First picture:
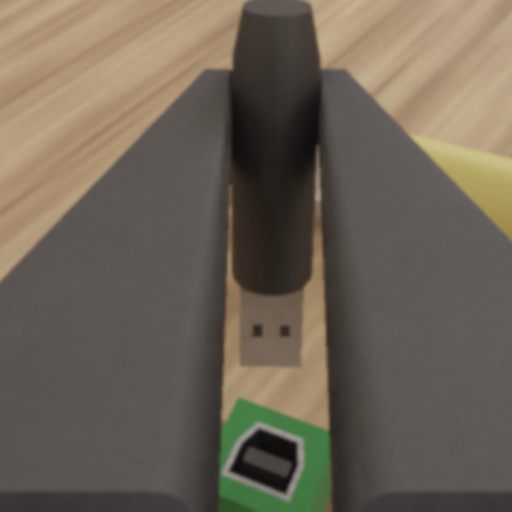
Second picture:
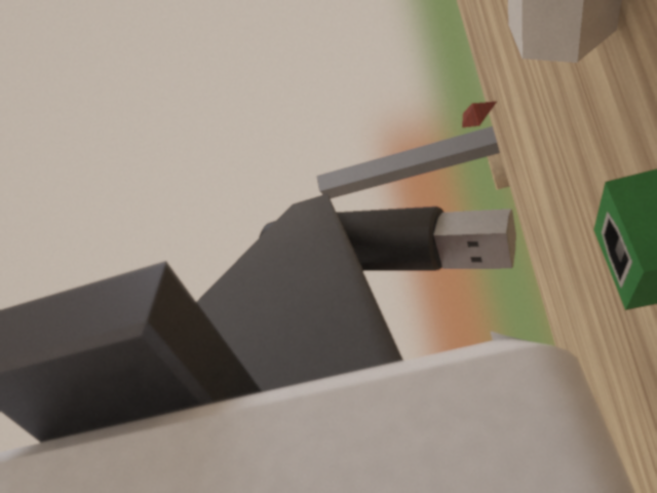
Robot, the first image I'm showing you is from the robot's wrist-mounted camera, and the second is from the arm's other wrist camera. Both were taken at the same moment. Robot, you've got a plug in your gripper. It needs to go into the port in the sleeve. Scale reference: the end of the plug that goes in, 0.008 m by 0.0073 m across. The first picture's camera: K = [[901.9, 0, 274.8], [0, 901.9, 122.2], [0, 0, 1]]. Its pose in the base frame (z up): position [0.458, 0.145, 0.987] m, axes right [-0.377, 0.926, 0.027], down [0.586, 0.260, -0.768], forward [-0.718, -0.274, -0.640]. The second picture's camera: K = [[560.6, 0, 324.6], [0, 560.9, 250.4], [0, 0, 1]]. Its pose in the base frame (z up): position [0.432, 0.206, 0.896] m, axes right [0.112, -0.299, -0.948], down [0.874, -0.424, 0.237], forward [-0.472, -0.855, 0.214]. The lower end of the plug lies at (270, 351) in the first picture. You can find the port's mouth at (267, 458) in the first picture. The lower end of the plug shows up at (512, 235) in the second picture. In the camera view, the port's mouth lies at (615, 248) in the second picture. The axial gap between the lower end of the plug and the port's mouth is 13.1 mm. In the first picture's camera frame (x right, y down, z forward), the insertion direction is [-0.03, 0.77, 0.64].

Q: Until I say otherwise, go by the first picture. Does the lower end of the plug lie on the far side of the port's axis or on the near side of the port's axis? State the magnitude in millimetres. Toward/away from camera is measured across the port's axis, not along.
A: Far side, 8.0 mm
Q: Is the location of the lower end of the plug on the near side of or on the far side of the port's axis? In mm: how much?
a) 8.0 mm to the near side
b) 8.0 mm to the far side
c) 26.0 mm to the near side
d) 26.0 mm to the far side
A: b
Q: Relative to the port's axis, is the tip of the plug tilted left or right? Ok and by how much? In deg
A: Right, 1°
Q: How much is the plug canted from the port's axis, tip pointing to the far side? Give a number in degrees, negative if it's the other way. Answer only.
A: -19
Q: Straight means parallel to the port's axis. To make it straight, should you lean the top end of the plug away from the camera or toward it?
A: toward
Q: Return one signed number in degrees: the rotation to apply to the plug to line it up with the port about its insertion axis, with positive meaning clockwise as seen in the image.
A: 22
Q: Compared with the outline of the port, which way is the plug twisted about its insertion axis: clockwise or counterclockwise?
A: It's twisted counterclockwise.
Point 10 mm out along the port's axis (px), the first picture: (269, 417)
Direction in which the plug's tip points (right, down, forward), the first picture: [-0.02, 0.93, 0.36]
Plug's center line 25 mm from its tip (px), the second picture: (371, 240)
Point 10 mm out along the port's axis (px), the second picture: (546, 264)
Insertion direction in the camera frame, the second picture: [0.95, -0.24, -0.21]
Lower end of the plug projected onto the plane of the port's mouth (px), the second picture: (596, 216)
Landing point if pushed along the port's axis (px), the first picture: (268, 406)
